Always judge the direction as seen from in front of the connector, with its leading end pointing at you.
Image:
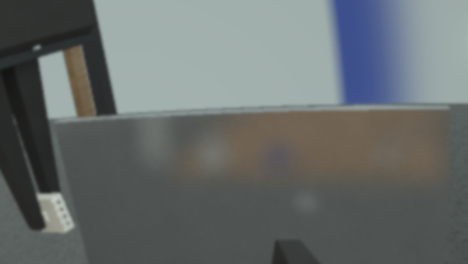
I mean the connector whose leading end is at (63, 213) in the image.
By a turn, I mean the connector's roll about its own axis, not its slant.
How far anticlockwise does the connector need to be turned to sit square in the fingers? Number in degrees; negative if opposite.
-5
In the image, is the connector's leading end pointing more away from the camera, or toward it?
toward
